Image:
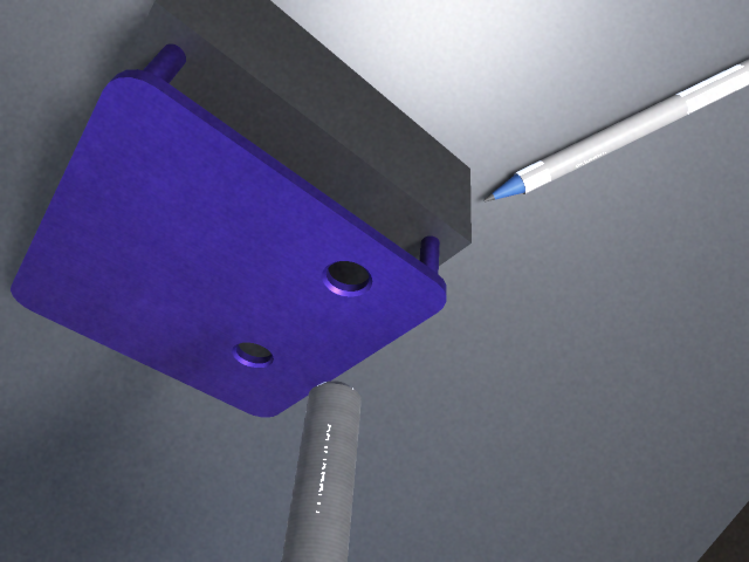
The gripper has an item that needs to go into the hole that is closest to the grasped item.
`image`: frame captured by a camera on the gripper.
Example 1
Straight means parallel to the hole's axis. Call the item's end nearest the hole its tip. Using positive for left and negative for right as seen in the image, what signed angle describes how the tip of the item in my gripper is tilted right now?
3.1°
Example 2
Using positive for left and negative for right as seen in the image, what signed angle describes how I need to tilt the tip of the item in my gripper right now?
-3.1°
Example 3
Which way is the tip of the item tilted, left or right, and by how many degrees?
Left, 3.1 degrees
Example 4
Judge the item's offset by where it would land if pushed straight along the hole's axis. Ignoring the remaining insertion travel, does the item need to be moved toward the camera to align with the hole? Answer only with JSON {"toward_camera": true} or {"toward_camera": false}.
{"toward_camera": false}
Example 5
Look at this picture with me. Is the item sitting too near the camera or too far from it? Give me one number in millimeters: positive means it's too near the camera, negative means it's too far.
+4.1 mm
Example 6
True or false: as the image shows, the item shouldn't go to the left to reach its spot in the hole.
False
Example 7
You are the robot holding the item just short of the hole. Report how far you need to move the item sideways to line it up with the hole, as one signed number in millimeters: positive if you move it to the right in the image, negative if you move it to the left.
-2.2 mm
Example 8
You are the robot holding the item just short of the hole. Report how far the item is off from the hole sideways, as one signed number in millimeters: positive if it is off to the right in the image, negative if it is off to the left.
+2.2 mm
